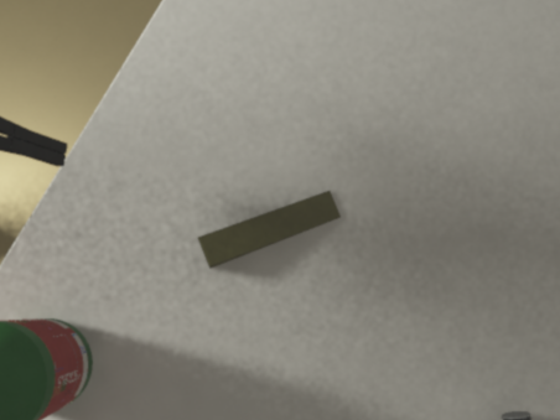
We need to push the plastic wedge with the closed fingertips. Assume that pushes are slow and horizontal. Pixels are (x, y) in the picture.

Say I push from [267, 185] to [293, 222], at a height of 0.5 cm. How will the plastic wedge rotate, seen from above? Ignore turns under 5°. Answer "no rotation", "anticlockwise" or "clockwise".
clockwise
